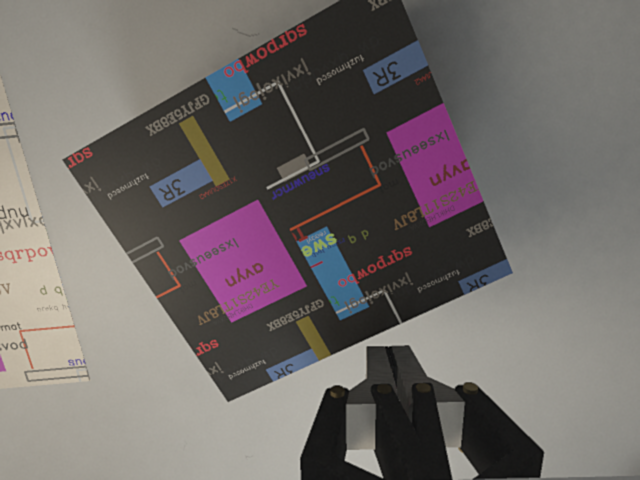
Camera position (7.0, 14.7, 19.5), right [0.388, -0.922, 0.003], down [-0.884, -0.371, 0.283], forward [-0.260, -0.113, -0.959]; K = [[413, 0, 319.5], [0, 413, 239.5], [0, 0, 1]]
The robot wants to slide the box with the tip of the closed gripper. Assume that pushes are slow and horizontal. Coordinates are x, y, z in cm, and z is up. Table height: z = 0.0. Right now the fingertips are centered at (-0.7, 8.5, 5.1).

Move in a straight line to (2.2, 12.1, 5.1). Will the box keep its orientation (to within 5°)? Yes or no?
Yes
